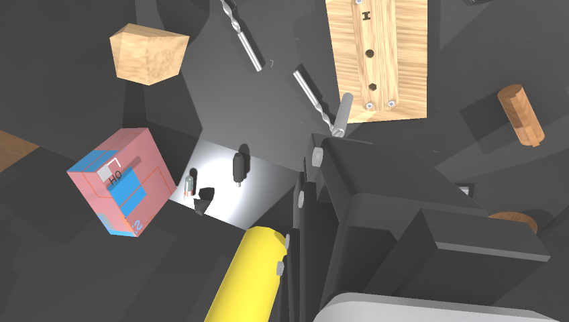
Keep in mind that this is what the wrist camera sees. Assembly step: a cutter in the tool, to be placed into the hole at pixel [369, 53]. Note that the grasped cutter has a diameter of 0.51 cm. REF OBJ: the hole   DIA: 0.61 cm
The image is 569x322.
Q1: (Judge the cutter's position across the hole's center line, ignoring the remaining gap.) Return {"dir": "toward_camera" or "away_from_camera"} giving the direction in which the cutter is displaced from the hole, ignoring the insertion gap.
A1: {"dir": "toward_camera"}
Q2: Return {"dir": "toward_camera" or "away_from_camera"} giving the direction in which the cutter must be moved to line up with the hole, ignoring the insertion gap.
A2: {"dir": "away_from_camera"}
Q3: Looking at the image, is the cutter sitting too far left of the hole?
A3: Yes
